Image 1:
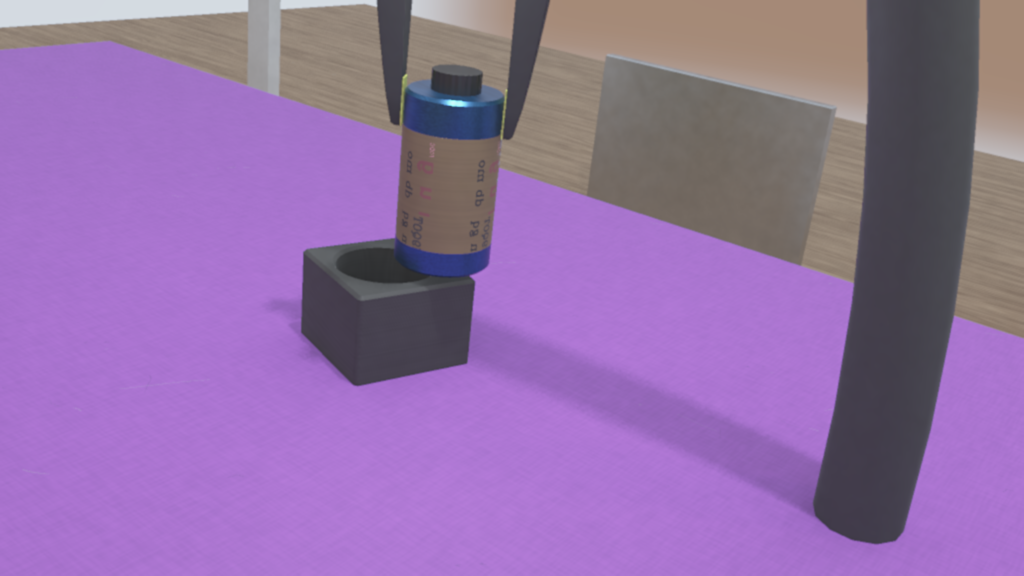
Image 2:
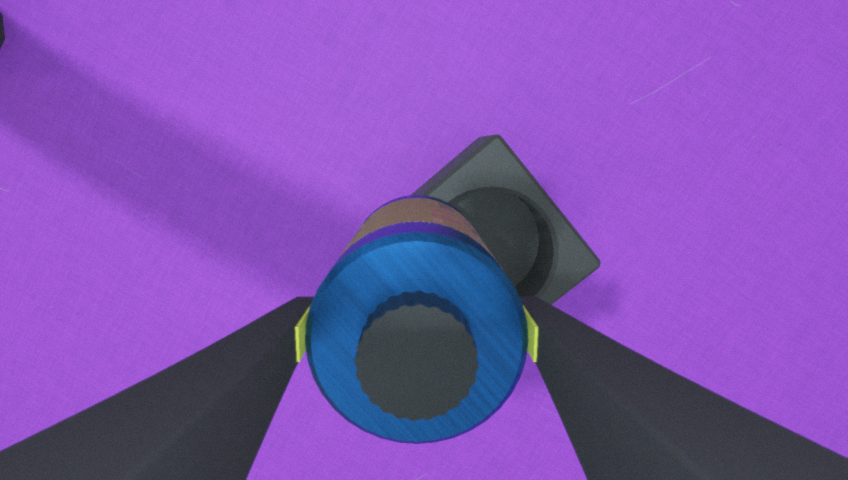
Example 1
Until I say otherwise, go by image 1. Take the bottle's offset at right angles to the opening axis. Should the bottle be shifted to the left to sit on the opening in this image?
Yes

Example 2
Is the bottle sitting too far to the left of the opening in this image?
No

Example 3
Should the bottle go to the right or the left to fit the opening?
It should go to the left.

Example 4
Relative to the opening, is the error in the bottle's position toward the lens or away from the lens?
Toward the lens

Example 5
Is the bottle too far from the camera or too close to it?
Too close to the camera, by 6.3 mm.
